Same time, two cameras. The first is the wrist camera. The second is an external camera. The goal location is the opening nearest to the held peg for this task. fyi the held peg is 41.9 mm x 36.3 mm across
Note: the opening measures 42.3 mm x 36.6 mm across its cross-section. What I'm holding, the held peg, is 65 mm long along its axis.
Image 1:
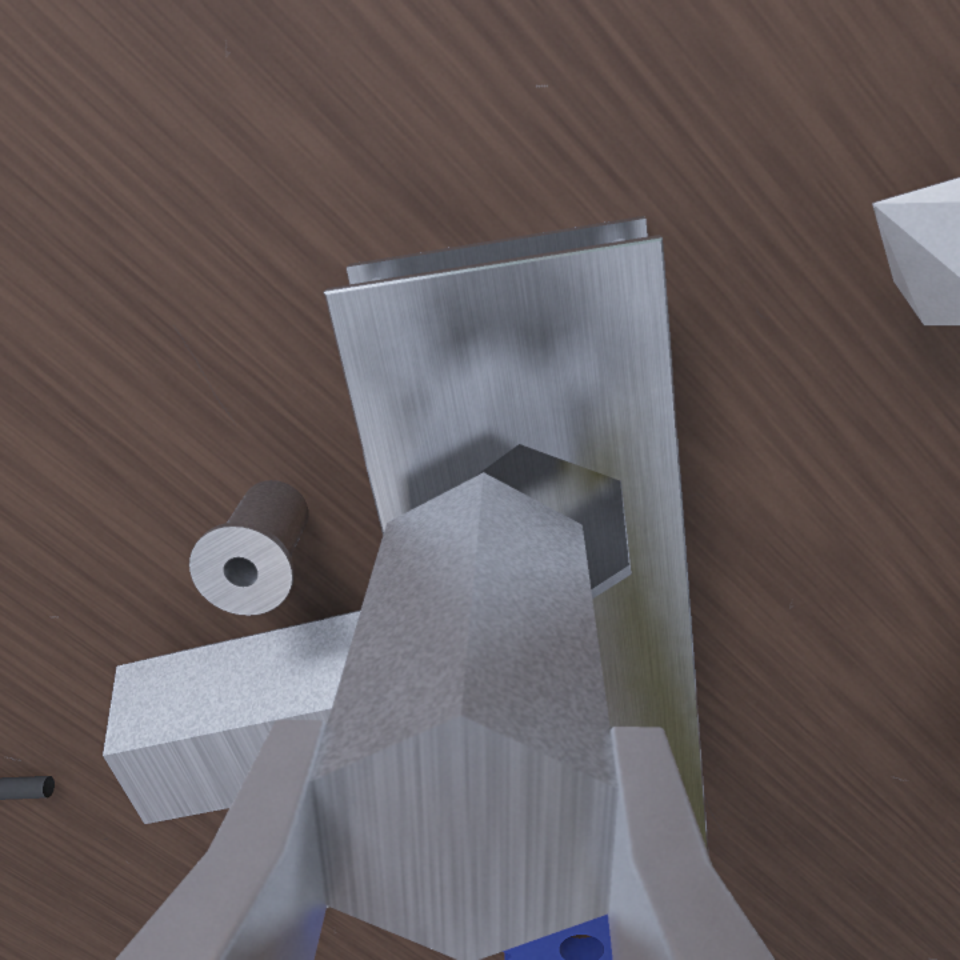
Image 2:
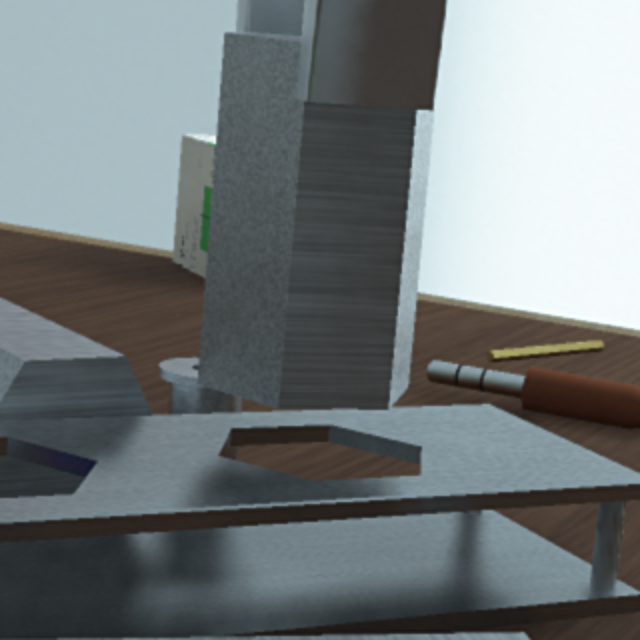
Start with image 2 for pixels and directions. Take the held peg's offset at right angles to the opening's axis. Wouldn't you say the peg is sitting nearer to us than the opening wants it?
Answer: No

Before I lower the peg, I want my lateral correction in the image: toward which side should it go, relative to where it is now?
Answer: The right.

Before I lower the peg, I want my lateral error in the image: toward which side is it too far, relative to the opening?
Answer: The left.
